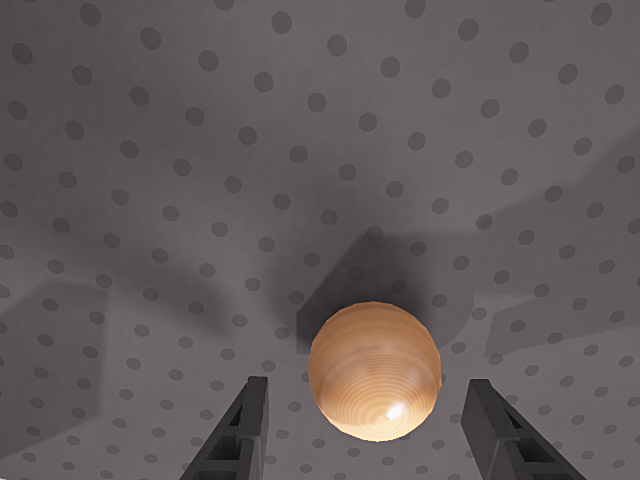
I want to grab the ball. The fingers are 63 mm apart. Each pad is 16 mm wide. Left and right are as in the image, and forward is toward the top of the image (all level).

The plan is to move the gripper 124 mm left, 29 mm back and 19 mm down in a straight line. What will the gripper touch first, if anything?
The ball
